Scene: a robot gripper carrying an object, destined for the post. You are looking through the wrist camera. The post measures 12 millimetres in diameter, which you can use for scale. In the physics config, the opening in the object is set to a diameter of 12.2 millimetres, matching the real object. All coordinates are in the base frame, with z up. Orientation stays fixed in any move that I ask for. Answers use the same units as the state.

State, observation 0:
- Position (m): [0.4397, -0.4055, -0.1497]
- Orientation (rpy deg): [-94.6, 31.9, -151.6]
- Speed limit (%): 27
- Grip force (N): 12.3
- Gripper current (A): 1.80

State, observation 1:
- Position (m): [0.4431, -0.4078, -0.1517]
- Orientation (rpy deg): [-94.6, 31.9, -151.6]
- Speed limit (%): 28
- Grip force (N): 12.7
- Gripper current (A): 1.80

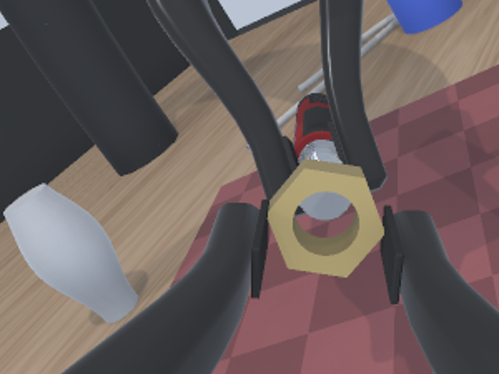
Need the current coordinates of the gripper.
[0.4431, -0.4078, -0.1517]
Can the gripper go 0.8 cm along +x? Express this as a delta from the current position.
[0.0080, 0.0000, 0.0000]
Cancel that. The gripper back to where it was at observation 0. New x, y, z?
[0.4397, -0.4055, -0.1497]
